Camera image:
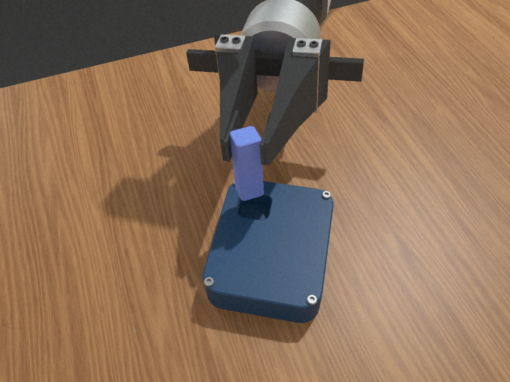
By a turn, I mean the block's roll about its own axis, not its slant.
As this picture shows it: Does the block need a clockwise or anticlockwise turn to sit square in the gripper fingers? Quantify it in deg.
Clockwise, 32°

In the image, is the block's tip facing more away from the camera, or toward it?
Away
